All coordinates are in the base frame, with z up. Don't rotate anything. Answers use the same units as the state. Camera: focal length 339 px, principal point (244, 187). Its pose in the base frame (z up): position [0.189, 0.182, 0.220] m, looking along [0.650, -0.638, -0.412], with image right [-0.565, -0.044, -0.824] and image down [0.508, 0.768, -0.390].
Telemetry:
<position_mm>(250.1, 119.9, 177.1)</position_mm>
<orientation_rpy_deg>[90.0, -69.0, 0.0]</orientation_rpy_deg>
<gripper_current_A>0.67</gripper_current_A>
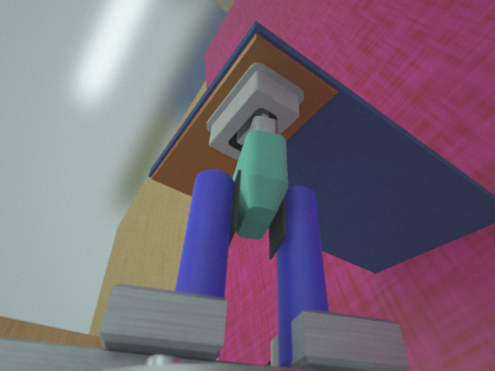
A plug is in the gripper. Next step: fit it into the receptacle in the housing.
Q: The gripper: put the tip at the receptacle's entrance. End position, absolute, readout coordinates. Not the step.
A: (253.7, 112.2, 177.3)
